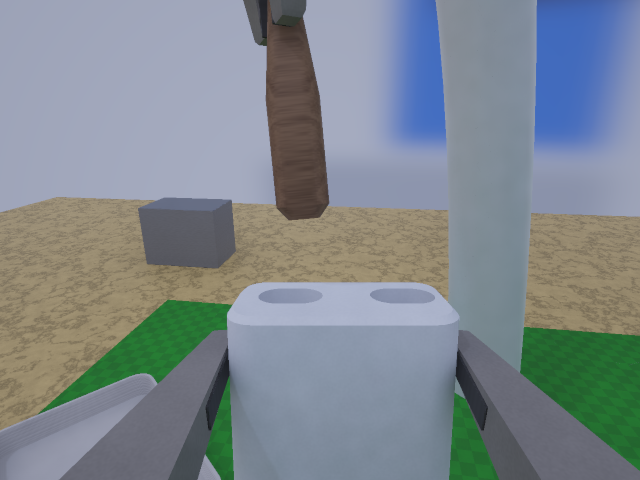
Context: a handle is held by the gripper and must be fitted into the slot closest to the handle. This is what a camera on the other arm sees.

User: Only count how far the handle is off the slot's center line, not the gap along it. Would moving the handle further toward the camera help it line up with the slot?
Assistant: Yes

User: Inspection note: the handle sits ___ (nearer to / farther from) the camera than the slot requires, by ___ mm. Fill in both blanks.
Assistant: Farther from, 3 mm

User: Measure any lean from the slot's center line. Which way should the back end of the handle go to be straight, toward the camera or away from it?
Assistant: Toward the camera, by 5°.

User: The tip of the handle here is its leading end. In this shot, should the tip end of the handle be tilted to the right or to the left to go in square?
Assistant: It should be tilted to the left.

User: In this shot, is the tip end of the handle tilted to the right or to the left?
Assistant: It's tilted to the right.

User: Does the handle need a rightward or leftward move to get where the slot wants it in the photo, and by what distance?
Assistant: Leftward, 4 mm

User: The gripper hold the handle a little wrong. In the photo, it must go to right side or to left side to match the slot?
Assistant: Left side
